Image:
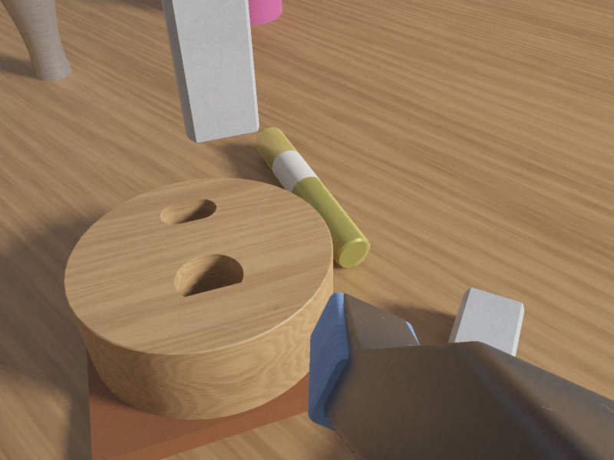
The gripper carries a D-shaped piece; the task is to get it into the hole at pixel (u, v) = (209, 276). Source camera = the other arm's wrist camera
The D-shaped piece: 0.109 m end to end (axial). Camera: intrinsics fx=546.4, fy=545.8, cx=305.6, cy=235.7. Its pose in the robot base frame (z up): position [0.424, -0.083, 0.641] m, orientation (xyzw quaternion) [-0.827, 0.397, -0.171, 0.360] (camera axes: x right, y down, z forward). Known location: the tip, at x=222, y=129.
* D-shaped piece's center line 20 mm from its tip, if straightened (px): x=213, y=60
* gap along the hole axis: 40.7 mm

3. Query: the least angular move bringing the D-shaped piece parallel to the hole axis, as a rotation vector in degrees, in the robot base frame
[0, 0, 0]
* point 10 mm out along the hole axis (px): x=204, y=252
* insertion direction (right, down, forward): [0.03, 0.78, 0.63]

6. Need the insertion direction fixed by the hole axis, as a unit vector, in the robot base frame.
[-0.04, -0.06, -1.00]
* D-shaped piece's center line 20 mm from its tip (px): x=213, y=61
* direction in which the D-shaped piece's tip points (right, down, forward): [0.03, 0.78, 0.63]

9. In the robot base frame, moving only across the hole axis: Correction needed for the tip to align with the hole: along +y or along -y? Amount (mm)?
5.8 mm -y

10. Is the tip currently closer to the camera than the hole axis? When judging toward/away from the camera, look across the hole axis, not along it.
no

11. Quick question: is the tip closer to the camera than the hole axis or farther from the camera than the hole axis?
farther
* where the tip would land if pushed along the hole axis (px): x=237, y=239

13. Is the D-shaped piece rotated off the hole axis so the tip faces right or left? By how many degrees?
0 degrees
